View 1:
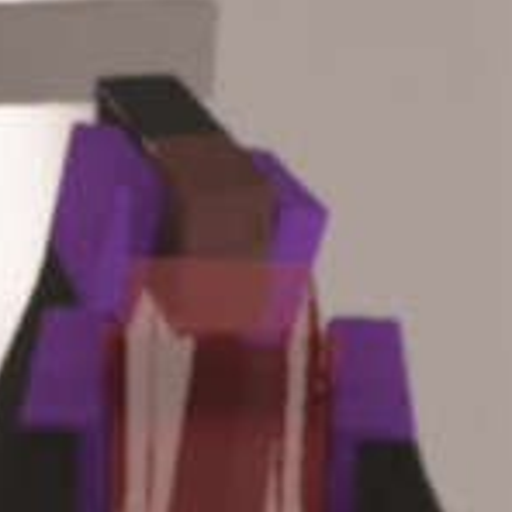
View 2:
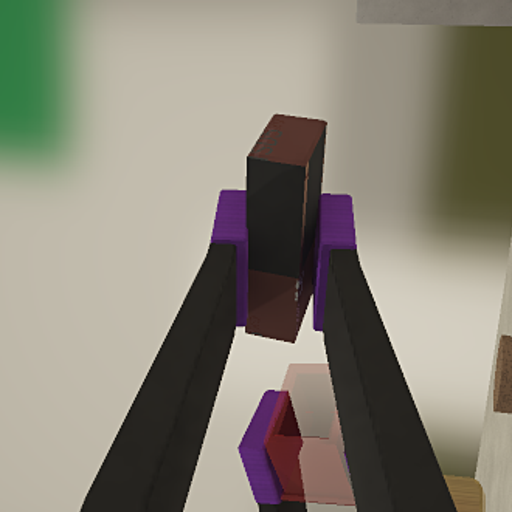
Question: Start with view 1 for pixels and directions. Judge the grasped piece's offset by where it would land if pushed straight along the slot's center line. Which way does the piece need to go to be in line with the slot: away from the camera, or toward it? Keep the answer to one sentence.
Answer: It needs to go away from the camera.

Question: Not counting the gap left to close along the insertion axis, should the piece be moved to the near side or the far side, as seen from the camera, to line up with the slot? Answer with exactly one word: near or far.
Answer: far

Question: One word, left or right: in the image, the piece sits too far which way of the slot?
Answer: right

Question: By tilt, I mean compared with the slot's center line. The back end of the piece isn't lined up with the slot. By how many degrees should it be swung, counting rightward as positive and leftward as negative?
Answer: +17°

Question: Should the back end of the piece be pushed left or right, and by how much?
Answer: Right, 17°

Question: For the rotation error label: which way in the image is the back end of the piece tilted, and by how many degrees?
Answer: Left, 17°

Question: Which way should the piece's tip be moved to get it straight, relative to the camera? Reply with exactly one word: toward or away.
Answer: toward

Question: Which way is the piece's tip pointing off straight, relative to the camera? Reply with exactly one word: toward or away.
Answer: away

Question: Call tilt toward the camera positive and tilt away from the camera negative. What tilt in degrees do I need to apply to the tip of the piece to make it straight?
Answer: +4°
